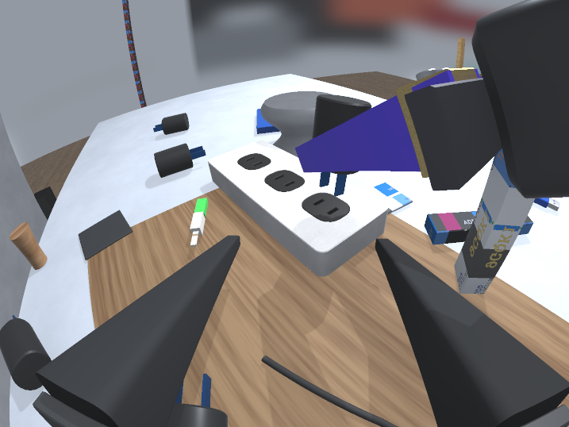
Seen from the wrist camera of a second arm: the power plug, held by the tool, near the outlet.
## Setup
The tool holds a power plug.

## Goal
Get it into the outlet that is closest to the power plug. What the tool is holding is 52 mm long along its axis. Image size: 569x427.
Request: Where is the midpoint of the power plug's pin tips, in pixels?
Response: (331, 190)

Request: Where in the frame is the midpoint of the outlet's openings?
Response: (325, 206)

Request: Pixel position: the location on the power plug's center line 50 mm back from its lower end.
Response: (343, 103)

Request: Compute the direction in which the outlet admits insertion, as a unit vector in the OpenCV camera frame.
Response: [0.05, 0.83, 0.56]

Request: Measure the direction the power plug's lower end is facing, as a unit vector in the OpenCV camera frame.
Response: [-0.09, 0.88, 0.46]

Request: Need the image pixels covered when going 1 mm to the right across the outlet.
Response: 1.6

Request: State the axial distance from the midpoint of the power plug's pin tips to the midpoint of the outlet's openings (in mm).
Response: 15.3 mm

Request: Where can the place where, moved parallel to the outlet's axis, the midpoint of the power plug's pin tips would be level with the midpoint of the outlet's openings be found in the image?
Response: (330, 211)

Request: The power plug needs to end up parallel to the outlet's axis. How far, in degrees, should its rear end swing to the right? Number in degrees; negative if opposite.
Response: -8

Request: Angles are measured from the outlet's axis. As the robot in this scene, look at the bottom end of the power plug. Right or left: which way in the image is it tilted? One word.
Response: left

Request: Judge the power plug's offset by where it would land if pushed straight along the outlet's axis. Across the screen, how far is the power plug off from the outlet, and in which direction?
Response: 3.4 mm to the right

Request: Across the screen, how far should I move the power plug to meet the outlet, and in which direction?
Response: 3.4 mm to the left

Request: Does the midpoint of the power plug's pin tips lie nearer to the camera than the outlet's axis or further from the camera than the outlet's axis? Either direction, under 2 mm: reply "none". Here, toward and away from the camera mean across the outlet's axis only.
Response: Nearer

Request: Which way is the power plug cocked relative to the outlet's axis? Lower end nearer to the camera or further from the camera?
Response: Nearer
